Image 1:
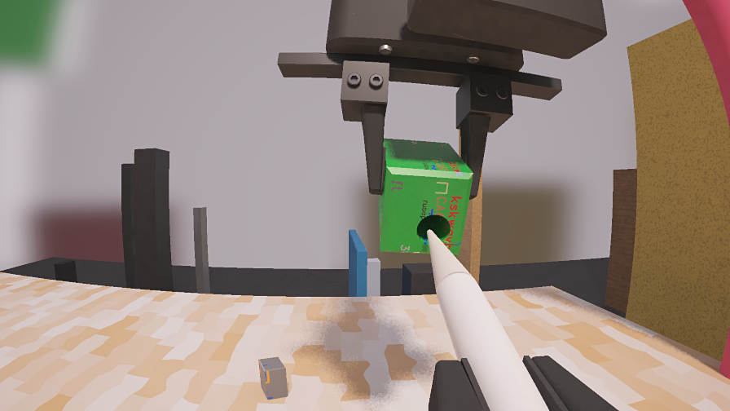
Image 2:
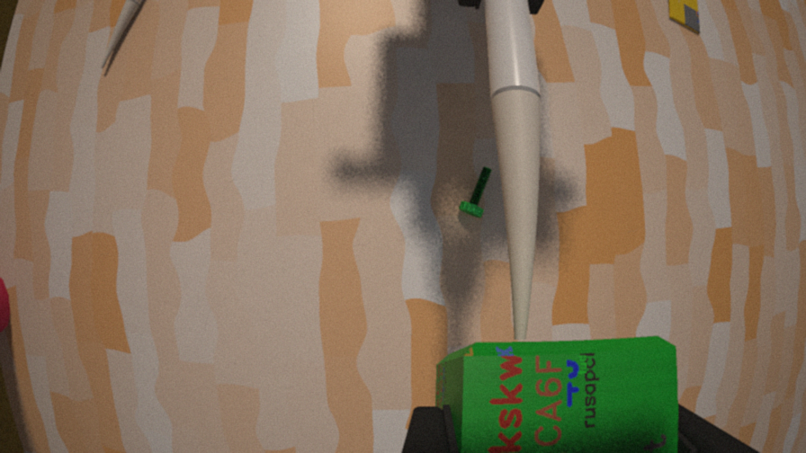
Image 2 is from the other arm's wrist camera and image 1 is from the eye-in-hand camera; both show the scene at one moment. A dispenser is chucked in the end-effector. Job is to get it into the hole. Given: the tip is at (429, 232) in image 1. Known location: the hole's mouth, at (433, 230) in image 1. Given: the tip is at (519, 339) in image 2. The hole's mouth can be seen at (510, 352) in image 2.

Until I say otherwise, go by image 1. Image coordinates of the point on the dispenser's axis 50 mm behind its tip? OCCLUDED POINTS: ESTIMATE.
(462, 301)
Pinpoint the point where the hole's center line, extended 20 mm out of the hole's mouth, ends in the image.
(442, 259)
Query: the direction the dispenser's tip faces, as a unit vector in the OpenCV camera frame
[0.02, -0.24, 0.97]
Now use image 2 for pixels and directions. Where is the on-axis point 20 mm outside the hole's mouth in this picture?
(507, 240)
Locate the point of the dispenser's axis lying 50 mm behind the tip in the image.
(513, 79)
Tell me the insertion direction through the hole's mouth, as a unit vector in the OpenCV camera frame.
[-0.04, 0.93, -0.35]
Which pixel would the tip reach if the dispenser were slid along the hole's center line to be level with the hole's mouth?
(520, 351)
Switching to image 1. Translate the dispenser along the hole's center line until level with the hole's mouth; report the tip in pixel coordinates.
(428, 229)
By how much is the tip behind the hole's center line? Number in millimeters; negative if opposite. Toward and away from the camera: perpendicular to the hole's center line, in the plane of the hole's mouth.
-1
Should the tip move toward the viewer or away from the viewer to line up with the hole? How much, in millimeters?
Away, 1 mm
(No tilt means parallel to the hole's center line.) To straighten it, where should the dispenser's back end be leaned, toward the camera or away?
It should be leaned away from the camera.
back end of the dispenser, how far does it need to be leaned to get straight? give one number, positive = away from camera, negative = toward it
+8°
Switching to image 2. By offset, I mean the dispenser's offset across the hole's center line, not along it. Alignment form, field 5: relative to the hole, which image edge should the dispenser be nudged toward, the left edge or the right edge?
Left edge
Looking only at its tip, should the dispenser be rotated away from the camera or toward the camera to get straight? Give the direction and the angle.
Toward the camera, 9°
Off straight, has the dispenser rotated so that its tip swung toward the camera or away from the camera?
Away from the camera
